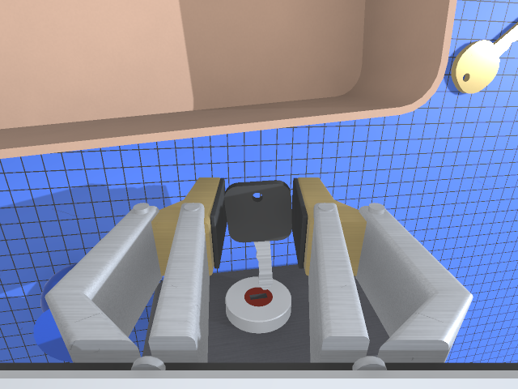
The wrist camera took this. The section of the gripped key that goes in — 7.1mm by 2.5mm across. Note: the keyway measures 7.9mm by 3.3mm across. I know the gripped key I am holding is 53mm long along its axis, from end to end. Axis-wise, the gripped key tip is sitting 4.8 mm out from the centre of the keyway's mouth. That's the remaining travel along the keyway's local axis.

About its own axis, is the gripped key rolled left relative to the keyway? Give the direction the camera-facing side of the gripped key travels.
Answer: Yes
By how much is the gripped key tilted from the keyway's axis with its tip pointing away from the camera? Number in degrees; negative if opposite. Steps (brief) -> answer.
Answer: If it were straight, the gripped key would be seen about 51° from end-on
It's seen about 46° from end-on
Its rear end leans 51 - 46 = 5° toward the camera, so its tip points away from the camera
So: 5
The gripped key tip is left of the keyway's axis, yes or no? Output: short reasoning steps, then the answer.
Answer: Tip at [265, 287], keyway at [258, 296]
Gap along the axis ≈ 4.8 mm
Pushed straight in, it lands at [265, 296]
Its miss has a component of 6.7 px right
Scale that way ≈ 2.17 px/mm
Offset = 6.7 / 2.17 = 3.1 mm
So: No
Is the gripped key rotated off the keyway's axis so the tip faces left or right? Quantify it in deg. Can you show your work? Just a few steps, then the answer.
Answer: Tip at [265, 287]
50 mm back along its center line: [256, 189]
If it were straight, that would be at [267, 184]
The difference has a component of 10.3 px left
At about 2.57 px/mm, that's 10.3 / 2.57 = 4.0 mm
Its rear end leans asin(4.0 / 50) = 5° that way, so its tip points right
So: 5 degrees right
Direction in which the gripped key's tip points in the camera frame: [0.07, 0.89, 0.45]
